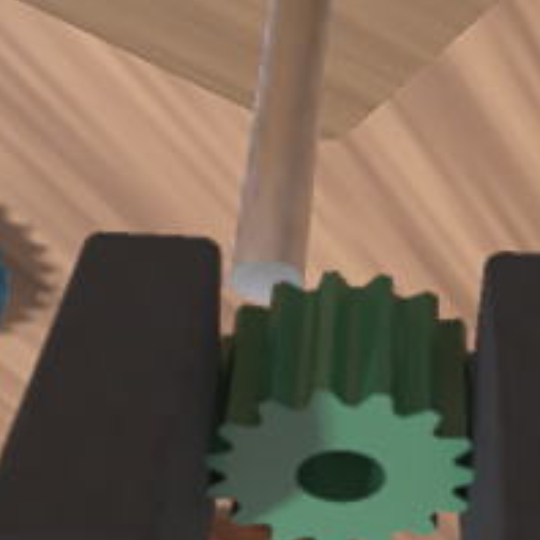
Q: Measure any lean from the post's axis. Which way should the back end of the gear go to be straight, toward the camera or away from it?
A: Away from the camera, by 7.2°.

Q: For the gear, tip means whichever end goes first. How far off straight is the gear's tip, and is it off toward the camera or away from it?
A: 7.2°, away from the camera

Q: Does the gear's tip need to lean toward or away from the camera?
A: It needs to lean toward the camera.

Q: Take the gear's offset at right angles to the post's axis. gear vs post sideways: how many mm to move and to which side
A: 7.1 mm, left

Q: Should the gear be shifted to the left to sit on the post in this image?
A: Yes
